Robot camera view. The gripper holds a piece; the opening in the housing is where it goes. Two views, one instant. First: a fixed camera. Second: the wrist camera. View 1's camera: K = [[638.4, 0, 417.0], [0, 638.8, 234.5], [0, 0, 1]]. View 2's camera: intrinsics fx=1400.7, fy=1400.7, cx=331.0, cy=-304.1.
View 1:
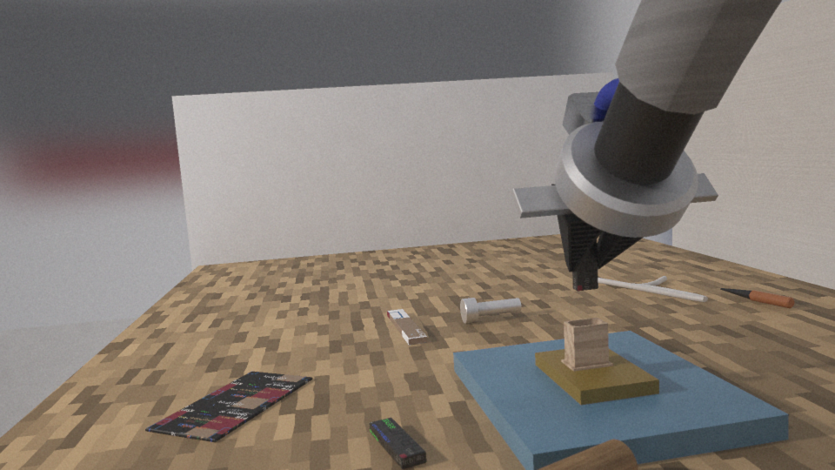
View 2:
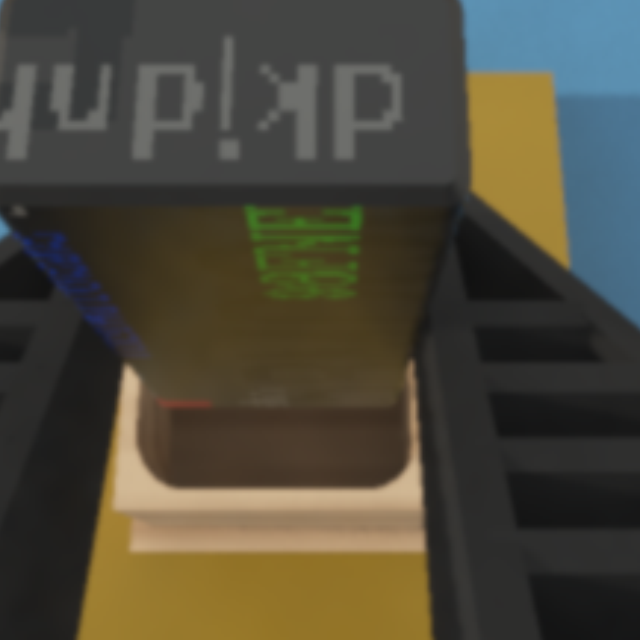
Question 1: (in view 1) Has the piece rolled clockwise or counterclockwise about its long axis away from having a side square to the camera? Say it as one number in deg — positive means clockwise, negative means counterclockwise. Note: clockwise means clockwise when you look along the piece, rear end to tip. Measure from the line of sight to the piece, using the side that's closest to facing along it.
-25
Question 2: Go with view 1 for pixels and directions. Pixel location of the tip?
(585, 289)
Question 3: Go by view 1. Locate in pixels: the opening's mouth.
(585, 322)
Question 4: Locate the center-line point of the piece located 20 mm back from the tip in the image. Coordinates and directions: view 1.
(584, 261)
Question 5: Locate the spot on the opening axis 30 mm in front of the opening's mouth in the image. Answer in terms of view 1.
(584, 280)
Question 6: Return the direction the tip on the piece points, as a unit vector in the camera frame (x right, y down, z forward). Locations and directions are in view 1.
[0.07, 0.99, 0.14]
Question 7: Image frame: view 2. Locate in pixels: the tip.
(279, 345)
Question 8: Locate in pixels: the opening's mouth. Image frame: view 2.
(277, 390)
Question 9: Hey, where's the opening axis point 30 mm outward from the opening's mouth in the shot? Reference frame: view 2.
(262, 331)
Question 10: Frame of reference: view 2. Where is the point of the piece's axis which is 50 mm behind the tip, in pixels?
(237, 141)
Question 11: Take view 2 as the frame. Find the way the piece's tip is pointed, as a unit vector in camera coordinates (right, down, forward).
[0.00, 0.54, 0.84]
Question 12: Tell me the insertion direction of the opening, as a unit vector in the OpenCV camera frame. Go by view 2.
[0.00, 0.54, 0.84]
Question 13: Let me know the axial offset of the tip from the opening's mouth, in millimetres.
24.0 mm
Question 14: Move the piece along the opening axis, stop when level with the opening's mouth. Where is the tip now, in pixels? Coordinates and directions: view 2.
(288, 390)
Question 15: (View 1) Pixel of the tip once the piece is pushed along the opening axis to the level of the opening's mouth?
(586, 322)
